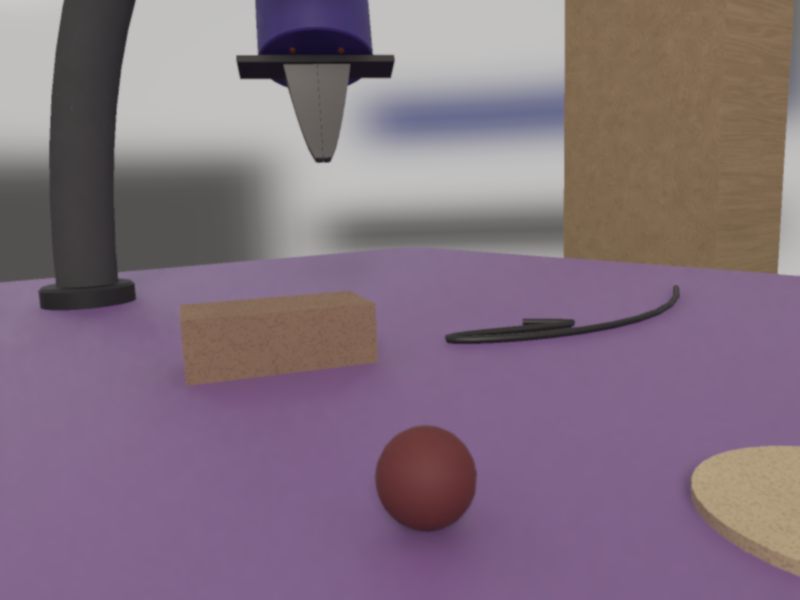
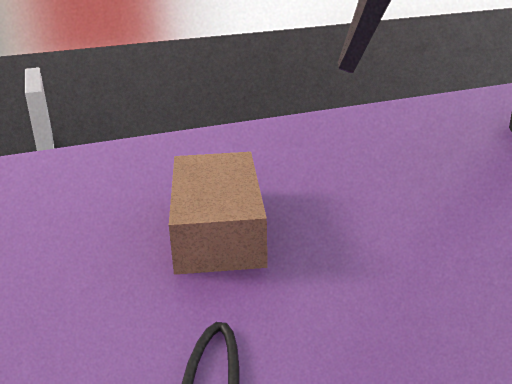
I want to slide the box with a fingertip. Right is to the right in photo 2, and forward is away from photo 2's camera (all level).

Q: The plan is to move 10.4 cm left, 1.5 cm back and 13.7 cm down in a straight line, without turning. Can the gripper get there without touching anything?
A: No
